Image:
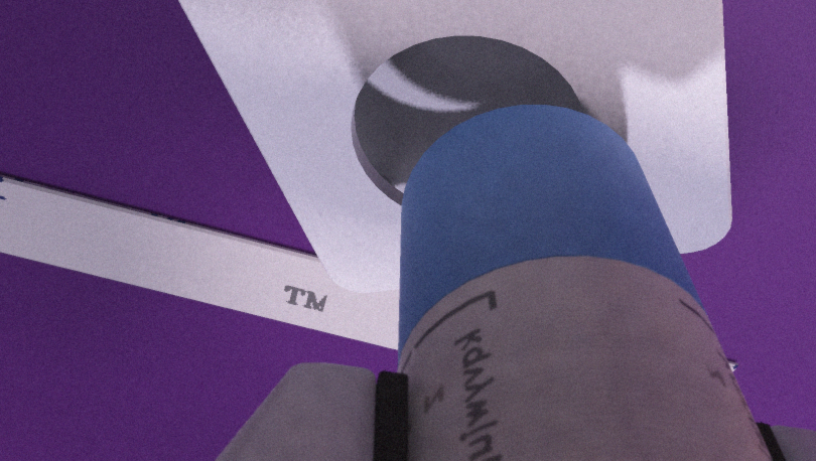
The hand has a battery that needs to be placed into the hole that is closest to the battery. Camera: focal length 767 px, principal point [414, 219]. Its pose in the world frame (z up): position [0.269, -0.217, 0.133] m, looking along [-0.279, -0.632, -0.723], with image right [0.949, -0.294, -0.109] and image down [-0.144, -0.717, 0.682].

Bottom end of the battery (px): [522, 211]
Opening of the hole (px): [466, 140]
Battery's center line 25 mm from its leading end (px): [557, 390]
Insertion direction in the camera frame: [0.11, -0.68, 0.72]
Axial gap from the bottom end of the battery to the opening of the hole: 8 mm
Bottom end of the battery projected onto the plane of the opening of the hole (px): [522, 162]
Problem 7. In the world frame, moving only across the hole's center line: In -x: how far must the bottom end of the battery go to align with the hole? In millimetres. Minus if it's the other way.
6
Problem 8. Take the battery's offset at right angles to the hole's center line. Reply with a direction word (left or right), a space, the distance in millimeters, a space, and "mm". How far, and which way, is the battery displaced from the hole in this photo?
right 7 mm
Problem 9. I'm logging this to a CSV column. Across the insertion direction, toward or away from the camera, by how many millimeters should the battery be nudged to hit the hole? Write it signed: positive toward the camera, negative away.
3
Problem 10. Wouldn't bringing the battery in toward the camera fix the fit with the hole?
Yes
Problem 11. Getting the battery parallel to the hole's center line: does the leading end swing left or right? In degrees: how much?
Right, 6°
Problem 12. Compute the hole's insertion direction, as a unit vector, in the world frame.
[0.00, 0.00, -1.00]
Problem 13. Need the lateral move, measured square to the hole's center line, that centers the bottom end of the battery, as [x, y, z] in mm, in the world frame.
[-5.5, 4.5, 0.0]
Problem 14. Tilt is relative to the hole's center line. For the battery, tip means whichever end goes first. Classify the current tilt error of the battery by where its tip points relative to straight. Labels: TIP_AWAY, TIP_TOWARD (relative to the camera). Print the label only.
TIP_AWAY
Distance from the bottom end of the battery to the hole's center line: 7 mm
